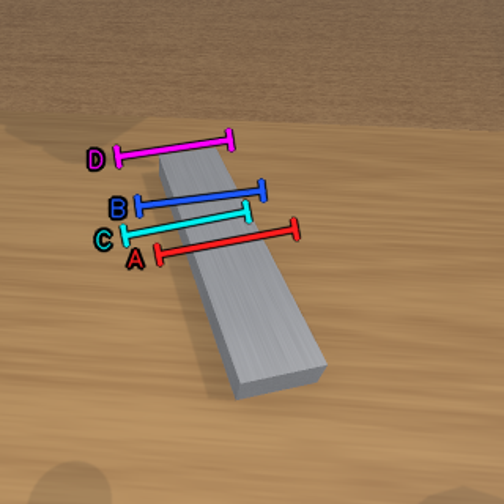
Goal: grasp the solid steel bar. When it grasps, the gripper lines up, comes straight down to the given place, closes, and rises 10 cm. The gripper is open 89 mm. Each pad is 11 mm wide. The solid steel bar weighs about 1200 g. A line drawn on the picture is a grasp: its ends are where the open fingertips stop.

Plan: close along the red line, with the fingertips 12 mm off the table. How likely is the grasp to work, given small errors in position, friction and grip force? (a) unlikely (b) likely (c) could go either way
b
